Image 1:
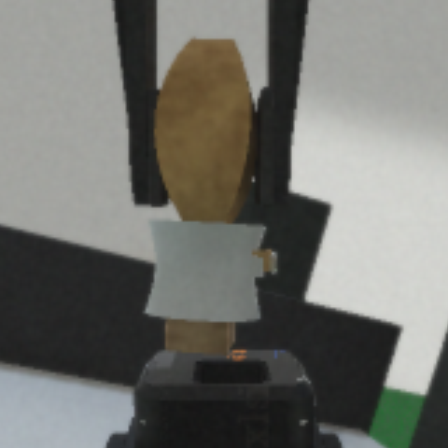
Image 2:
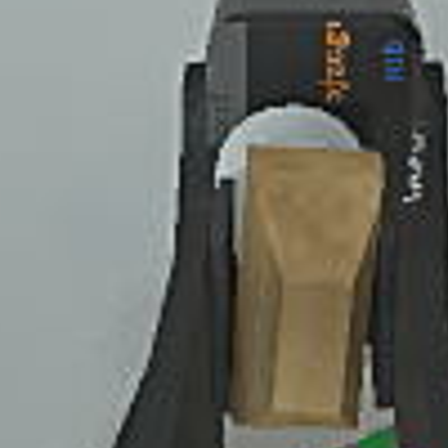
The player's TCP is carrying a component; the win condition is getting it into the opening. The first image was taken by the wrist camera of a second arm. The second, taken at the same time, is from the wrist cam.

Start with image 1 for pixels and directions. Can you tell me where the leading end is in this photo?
(201, 346)
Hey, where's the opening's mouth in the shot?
(231, 370)
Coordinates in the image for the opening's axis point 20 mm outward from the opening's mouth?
(231, 267)
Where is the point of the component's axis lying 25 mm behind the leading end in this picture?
(208, 215)
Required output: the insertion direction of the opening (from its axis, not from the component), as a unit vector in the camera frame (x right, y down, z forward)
[0.00, 0.98, 0.17]
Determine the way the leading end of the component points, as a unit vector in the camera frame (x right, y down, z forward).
[-0.06, 0.99, 0.13]
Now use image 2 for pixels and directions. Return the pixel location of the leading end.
(288, 171)
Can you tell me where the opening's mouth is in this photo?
(325, 161)
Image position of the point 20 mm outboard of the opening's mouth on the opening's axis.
(328, 215)
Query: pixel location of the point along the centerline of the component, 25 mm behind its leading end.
(297, 237)
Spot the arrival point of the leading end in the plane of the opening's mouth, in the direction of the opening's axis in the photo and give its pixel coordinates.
(288, 159)
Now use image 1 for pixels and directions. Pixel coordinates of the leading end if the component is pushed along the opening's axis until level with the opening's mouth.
(201, 370)
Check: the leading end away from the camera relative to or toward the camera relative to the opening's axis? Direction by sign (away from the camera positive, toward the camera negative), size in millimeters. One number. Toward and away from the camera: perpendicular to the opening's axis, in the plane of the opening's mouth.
+0.4
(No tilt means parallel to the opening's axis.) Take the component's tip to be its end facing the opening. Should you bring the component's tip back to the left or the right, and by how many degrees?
The right, 3°
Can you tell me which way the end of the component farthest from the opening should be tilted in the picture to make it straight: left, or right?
Left
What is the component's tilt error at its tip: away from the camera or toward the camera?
The tip is off by 3° toward the camera.
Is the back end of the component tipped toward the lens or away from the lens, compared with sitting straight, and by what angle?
Away from the lens, 3°
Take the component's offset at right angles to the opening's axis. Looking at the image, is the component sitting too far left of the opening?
Yes
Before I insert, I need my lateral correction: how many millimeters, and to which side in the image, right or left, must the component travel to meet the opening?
5.8 mm, right
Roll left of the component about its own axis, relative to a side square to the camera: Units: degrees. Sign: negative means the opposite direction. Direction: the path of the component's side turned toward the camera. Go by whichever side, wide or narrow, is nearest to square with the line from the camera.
+6
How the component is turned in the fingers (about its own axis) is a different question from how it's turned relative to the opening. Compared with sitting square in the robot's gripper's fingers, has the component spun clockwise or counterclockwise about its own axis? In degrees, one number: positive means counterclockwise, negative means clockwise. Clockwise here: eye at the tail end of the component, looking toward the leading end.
-5
